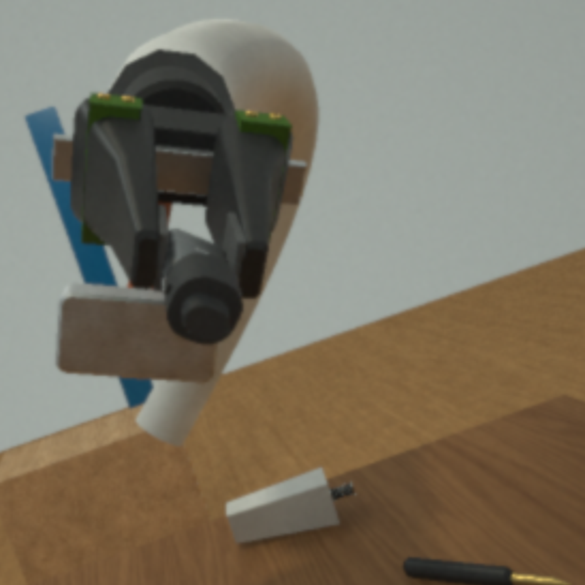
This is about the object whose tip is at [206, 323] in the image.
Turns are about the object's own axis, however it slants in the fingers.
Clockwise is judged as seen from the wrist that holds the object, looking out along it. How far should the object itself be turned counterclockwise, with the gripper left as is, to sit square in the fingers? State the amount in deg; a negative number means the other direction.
-17.2
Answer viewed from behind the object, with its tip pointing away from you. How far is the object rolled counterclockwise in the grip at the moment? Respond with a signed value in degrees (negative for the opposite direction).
17.2
